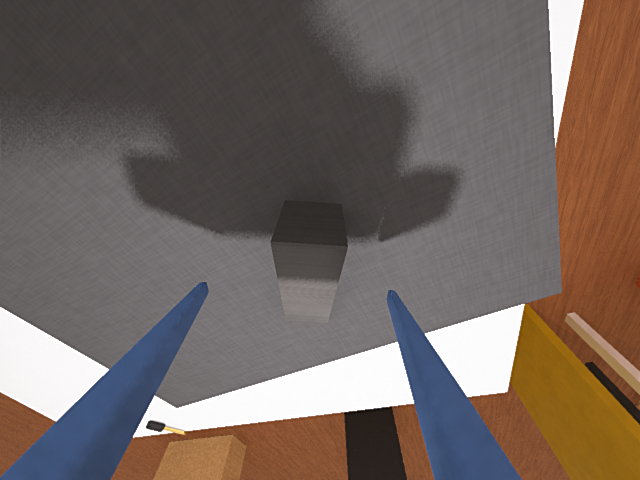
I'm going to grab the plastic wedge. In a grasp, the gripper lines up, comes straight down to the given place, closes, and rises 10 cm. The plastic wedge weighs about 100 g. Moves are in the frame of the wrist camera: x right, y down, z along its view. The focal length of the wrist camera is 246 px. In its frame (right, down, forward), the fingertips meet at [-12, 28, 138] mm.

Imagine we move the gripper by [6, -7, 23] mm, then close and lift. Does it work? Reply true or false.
true
